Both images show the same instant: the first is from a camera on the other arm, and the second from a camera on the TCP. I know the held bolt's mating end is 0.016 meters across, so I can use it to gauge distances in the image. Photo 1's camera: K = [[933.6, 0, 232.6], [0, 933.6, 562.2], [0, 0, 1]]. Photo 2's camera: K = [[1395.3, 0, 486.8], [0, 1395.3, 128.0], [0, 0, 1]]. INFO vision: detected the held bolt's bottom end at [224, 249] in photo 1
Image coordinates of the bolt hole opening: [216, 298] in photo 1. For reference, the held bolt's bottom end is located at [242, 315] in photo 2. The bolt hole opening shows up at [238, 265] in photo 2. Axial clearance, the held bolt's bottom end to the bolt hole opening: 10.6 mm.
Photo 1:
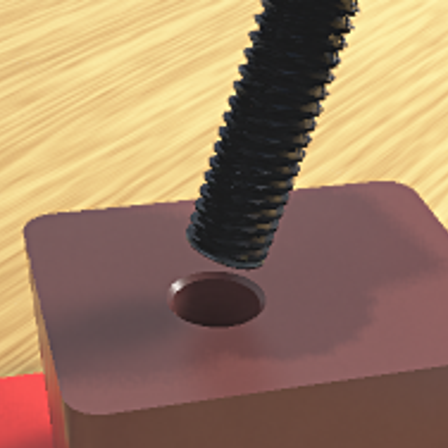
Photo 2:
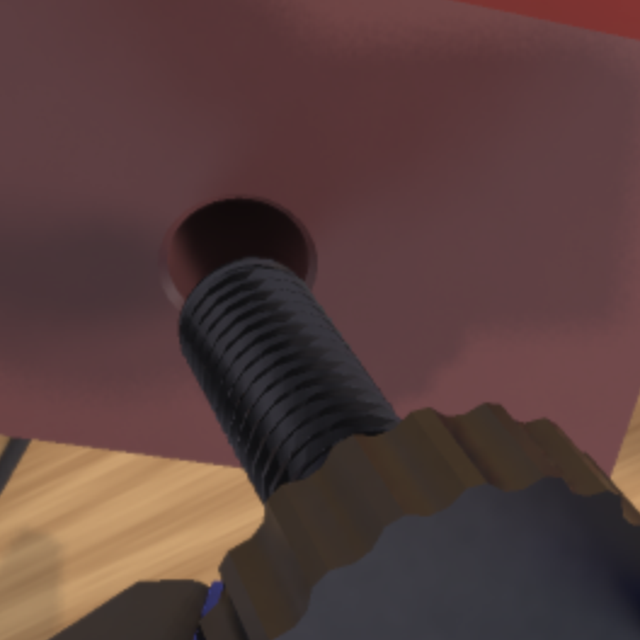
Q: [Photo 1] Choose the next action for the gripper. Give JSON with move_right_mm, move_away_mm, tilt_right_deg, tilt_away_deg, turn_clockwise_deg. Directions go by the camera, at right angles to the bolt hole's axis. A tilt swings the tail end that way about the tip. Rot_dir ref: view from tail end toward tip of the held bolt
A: {"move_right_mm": -1.3, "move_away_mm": 0.4, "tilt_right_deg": -17, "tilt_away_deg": -9, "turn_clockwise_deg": 0}
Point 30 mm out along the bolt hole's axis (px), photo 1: [220, 143]
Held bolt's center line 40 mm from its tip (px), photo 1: [306, 15]
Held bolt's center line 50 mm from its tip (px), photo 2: [415, 596]
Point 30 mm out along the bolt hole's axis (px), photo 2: [225, 404]
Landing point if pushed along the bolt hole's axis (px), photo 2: [246, 271]
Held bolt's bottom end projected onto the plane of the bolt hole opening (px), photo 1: [222, 299]
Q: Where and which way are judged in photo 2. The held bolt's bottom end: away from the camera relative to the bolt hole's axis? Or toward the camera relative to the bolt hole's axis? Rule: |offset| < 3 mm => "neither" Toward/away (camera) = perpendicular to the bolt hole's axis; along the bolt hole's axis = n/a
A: neither
